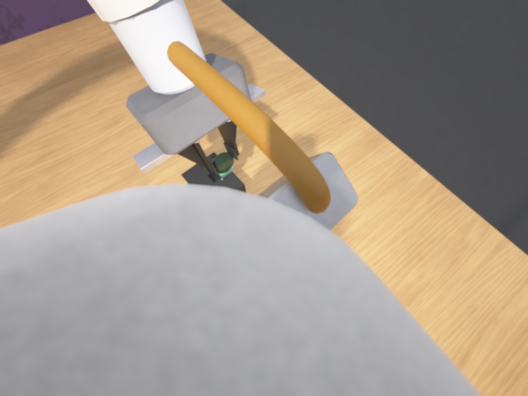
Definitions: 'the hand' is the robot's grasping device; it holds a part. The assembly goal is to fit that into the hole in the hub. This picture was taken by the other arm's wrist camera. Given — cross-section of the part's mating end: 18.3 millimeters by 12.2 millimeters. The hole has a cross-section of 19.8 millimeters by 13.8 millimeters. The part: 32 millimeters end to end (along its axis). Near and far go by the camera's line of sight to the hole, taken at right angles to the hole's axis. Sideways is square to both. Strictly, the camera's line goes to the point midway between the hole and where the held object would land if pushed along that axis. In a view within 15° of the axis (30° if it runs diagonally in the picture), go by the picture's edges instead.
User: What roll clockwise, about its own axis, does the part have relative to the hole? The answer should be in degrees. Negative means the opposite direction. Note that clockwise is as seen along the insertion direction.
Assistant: 0

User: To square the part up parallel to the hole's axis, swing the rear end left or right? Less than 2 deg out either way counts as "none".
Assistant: Left

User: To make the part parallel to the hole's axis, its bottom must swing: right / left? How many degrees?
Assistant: Right, 4 deg

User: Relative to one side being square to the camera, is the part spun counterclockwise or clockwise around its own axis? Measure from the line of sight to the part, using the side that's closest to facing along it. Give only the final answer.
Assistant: Counterclockwise

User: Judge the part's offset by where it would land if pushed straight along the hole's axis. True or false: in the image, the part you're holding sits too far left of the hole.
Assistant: False
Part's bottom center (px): (225, 172)
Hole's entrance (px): (217, 173)
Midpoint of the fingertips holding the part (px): (223, 163)
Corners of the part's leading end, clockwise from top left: (219, 172), (226, 167), (230, 171), (223, 177)
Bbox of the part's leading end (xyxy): [219, 167, 230, 177]
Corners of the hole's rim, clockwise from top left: (207, 174), (220, 165), (226, 172), (213, 182)
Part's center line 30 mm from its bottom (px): (222, 159)
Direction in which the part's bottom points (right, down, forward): [-0.07, 0.37, 0.93]
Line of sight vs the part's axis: 29 deg
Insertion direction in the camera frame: [0.02, 0.39, 0.92]
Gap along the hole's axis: 1 mm
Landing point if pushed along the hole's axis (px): (225, 172)
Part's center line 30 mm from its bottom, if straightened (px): (219, 158)
